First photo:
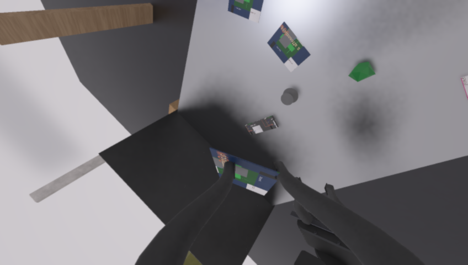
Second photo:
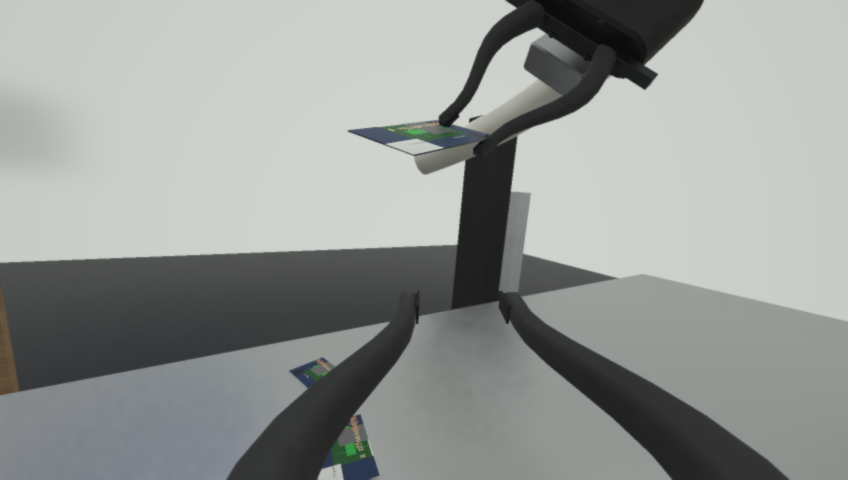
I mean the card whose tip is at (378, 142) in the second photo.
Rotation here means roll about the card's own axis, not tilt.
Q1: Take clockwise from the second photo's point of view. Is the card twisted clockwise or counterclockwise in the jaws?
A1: counterclockwise

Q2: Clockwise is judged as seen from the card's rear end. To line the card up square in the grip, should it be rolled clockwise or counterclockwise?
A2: counterclockwise

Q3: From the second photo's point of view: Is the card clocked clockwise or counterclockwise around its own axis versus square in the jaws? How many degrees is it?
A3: counterclockwise, 21°

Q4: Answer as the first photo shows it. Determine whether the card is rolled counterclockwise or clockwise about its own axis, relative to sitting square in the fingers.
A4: clockwise

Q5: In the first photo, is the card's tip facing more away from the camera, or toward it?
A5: away
